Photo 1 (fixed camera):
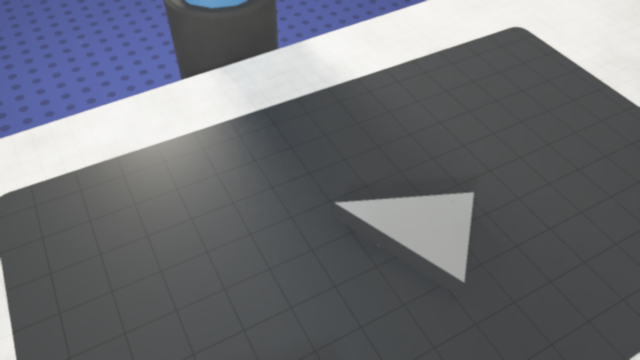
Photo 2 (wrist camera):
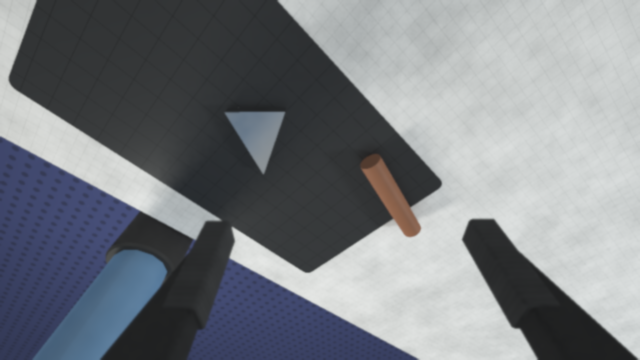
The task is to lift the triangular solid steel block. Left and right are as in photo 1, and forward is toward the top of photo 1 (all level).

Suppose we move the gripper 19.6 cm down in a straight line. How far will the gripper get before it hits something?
About 18.6 cm
